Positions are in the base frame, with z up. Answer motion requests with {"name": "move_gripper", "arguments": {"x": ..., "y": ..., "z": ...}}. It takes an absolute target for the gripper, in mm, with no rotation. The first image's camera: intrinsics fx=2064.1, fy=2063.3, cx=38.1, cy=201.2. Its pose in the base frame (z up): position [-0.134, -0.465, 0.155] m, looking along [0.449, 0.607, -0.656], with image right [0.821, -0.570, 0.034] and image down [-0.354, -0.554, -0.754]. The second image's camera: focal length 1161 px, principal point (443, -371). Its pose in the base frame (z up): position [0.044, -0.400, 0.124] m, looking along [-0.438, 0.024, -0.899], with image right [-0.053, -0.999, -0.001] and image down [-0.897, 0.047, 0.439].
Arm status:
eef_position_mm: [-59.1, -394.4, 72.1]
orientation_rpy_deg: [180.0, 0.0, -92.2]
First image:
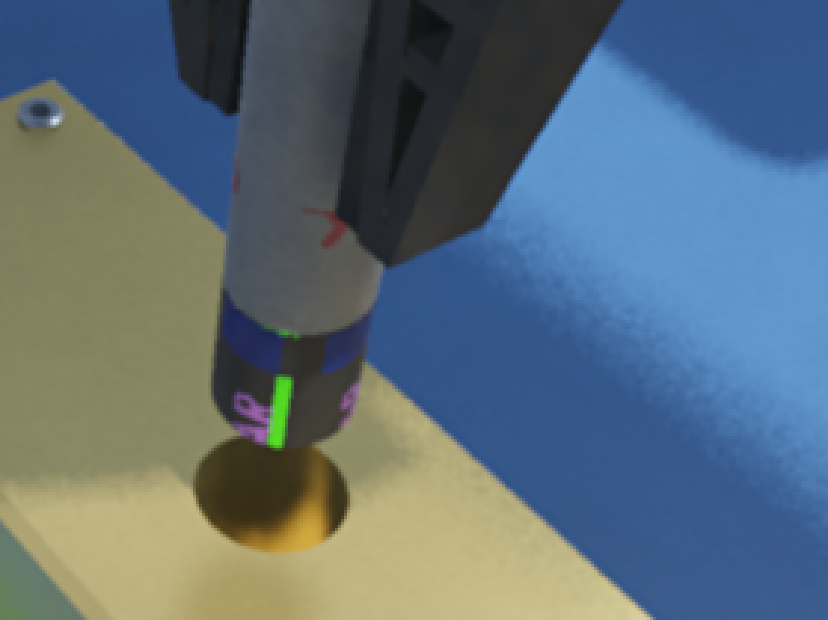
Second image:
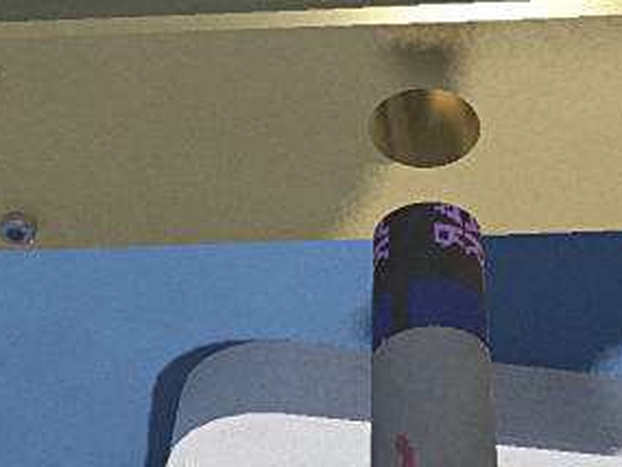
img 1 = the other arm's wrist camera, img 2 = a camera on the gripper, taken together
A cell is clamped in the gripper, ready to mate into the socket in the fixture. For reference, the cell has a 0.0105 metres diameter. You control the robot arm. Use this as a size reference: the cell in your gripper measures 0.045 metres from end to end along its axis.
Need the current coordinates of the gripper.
[-59.1, -394.4, 72.1]

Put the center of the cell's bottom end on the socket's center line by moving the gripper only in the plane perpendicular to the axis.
{"name": "move_gripper", "arguments": {"x": -58.2, "y": -394.0, "z": 72.1}}
